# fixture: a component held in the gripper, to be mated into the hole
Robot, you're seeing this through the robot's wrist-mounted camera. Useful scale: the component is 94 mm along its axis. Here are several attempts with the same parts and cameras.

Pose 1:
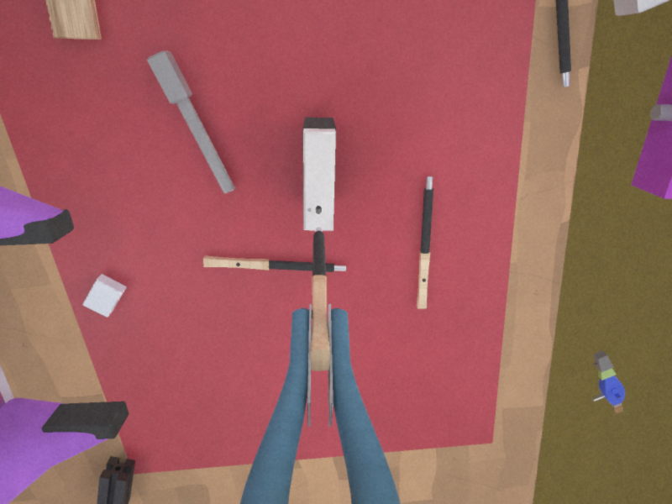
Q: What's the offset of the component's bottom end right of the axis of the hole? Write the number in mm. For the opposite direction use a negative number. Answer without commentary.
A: 0.0
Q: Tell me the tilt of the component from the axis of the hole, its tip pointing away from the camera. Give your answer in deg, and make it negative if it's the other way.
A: 0.0
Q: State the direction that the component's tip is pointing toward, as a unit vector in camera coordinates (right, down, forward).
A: [-0.04, -0.41, 0.91]

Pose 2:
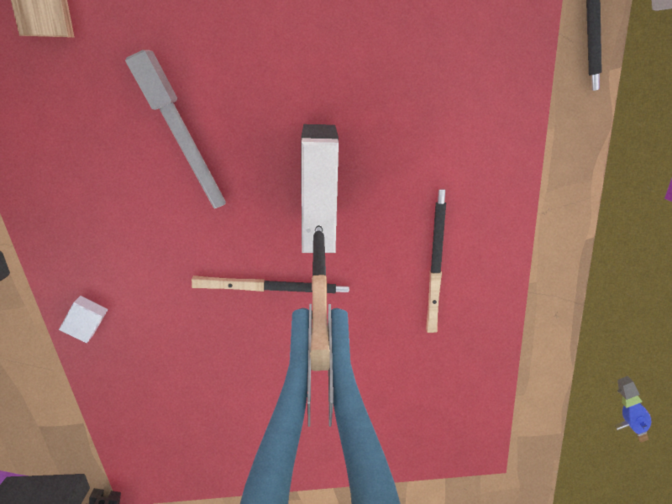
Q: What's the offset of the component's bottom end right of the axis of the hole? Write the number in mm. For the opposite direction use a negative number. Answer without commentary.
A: 0.0
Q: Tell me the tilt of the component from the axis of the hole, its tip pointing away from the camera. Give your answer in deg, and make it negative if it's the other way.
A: 0.0
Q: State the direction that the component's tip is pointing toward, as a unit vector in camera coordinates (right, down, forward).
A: [-0.04, -0.41, 0.91]

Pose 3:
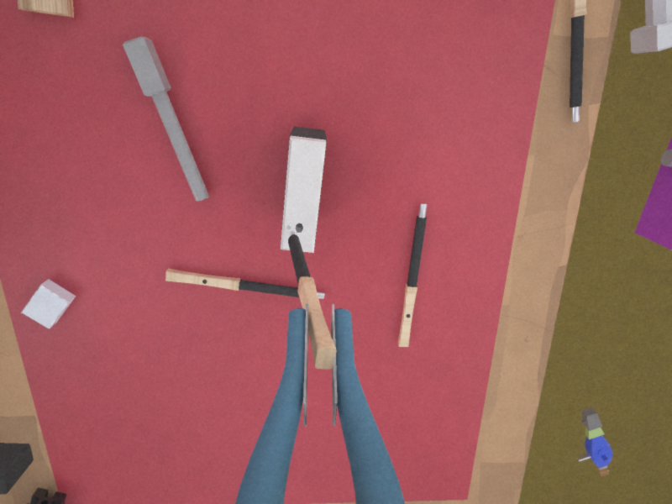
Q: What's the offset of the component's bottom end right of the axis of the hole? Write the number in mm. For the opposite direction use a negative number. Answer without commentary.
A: -2.9
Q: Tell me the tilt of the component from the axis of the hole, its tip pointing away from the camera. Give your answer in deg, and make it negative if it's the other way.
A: -0.6
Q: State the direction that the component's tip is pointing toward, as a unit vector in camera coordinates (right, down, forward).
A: [-0.18, -0.38, 0.91]

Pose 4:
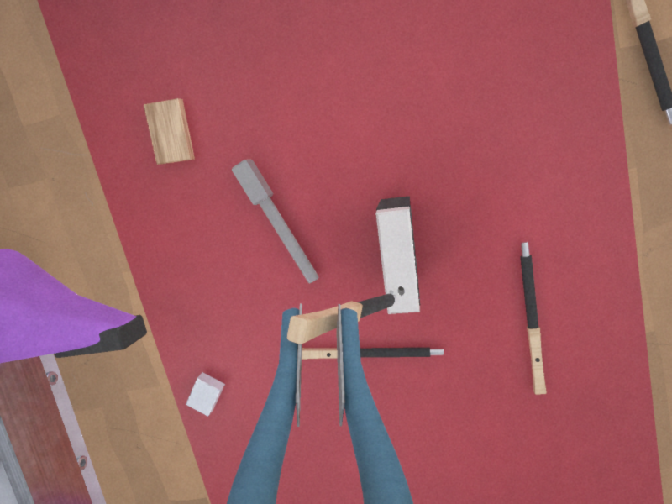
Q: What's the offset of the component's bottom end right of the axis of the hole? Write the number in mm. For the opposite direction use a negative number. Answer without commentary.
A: -3.0
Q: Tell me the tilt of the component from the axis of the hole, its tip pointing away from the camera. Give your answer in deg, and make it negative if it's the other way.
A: 13.3
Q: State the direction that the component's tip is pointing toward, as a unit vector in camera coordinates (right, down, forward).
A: [0.39, 0.01, 0.92]
